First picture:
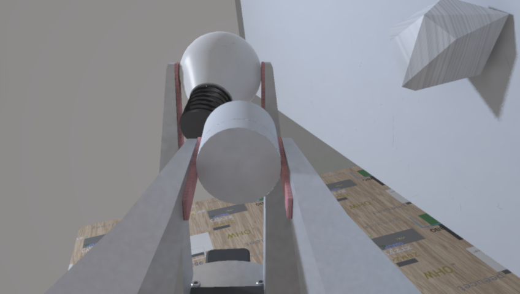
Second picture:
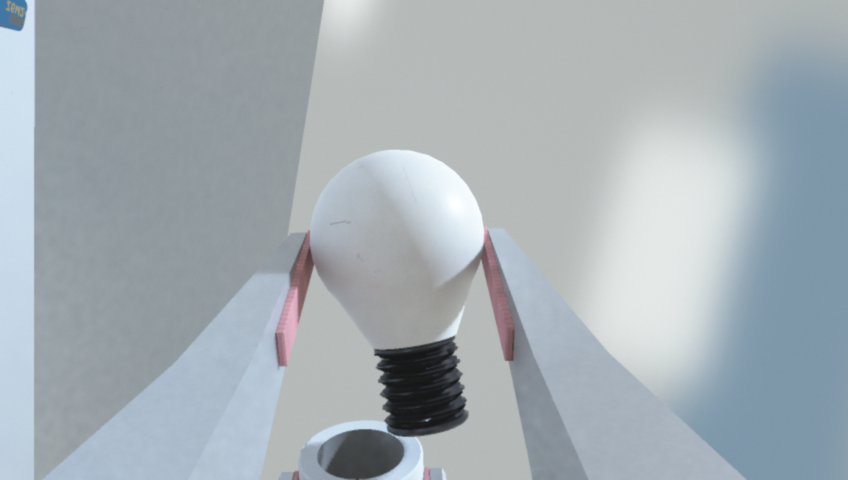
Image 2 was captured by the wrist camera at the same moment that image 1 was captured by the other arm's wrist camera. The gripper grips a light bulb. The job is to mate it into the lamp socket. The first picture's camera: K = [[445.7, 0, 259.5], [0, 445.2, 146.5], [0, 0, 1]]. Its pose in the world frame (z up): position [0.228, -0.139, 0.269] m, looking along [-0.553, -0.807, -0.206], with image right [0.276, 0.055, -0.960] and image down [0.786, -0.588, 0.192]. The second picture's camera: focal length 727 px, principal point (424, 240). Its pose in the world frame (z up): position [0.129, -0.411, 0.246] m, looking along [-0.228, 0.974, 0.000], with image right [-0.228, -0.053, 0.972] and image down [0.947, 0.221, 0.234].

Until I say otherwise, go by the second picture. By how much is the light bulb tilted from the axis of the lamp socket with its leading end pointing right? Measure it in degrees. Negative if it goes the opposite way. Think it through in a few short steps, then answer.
Leading end at (428, 424)
50 mm back along its center line: (386, 174)
If it were straight, that would be at (424, 176)
The difference has a component of 35.2 px left
At about 5.36 px/mm, that's 35.2 / 5.36 = 6.6 mm
Its rear end leans asin(6.6 / 50) = 8° that way, so its leading end points right
Answer: 8
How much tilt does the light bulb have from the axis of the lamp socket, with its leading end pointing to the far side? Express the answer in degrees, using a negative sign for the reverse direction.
-17
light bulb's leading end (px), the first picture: (201, 129)
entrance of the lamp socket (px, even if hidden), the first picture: (239, 134)
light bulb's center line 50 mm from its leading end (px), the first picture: (226, 58)
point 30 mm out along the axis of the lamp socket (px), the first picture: (240, 106)
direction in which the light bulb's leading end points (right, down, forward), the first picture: [-0.11, 0.65, -0.75]
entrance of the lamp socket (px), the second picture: (360, 452)
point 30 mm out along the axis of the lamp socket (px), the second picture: (354, 314)
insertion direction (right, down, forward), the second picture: [0.01, 0.95, 0.30]
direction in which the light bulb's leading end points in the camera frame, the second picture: [0.16, 0.99, 0.01]
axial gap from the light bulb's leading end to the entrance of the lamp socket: 6.2 mm
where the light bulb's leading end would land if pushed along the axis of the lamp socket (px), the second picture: (428, 451)
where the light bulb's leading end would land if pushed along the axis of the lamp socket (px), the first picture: (200, 135)
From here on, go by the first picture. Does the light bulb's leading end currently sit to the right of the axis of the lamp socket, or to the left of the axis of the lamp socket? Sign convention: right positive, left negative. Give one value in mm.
-13.3
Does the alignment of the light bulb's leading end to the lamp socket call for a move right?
yes
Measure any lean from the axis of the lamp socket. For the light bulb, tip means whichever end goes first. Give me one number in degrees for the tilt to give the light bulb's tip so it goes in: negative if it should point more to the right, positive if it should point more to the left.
-5°
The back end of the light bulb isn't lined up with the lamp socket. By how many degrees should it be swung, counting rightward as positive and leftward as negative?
-5°
